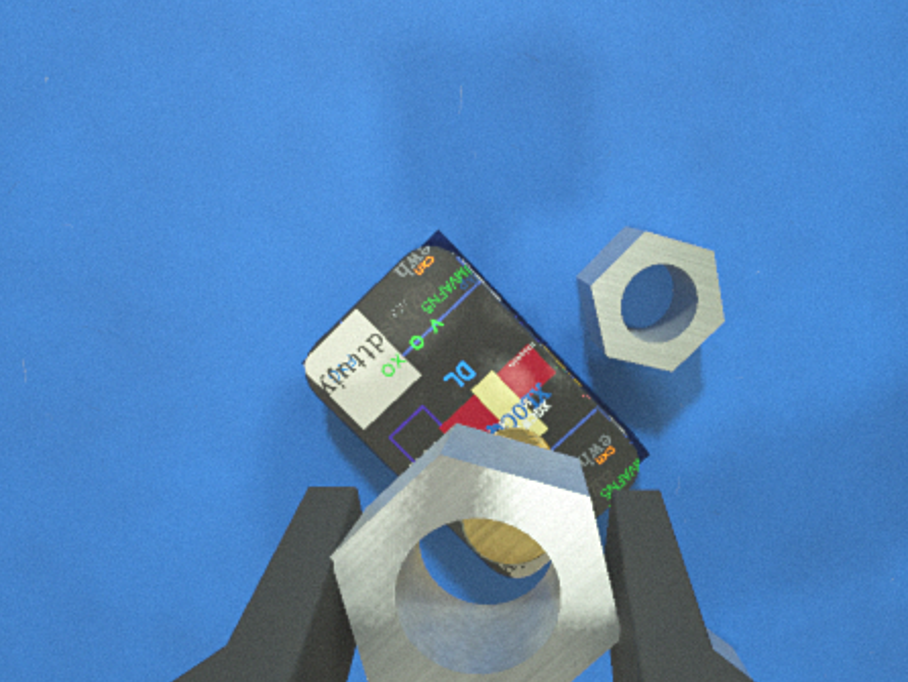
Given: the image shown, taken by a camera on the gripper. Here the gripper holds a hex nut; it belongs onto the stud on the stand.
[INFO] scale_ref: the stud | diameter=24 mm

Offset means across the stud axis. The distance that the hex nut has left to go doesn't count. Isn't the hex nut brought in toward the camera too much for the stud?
Yes
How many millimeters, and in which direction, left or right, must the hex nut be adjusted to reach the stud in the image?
4.2 mm, right
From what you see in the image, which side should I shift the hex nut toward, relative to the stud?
The right
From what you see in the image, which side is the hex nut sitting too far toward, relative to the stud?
The left
